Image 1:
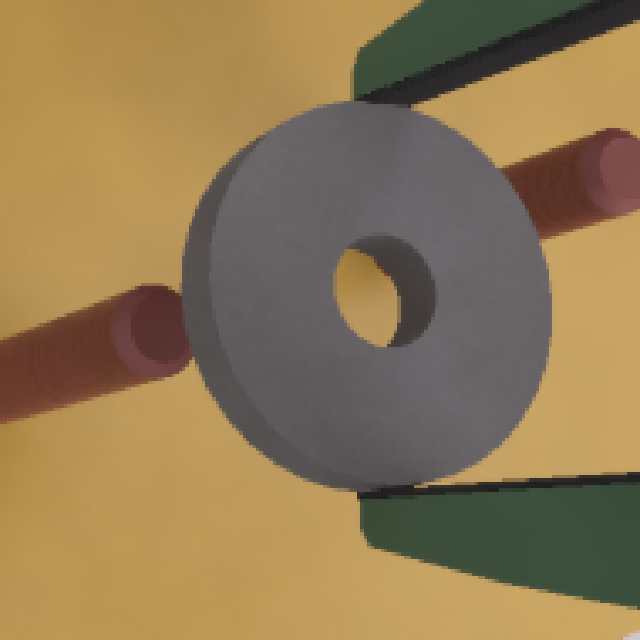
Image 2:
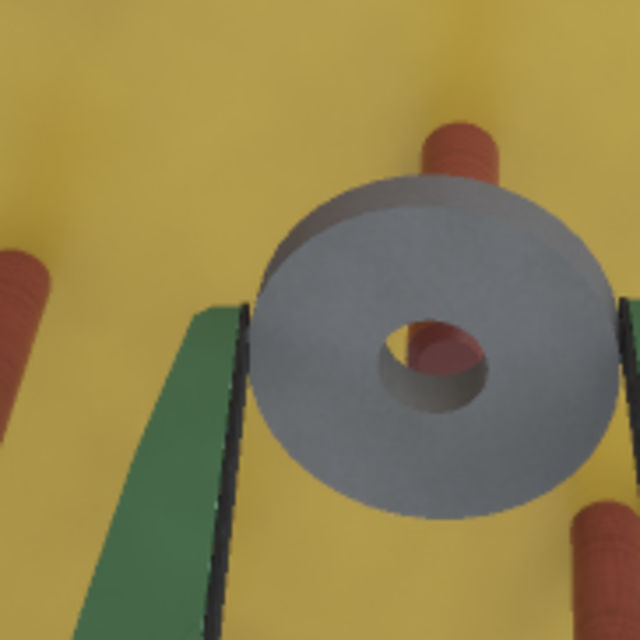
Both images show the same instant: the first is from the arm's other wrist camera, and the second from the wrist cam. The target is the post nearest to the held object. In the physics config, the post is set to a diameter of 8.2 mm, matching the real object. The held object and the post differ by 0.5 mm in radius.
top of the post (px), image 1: (161, 329)
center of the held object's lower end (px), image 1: (350, 304)
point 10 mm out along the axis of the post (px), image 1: (222, 308)
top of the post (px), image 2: (449, 367)
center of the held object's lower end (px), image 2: (437, 330)
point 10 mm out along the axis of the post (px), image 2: (446, 441)
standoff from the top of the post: 10 mm
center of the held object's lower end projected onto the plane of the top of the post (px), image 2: (441, 258)
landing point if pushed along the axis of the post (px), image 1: (282, 324)

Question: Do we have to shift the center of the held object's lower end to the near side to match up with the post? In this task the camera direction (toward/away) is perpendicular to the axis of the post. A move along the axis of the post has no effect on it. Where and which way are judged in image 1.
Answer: yes

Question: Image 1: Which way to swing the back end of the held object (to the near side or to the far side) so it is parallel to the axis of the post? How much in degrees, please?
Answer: 0.8 degrees to the near side
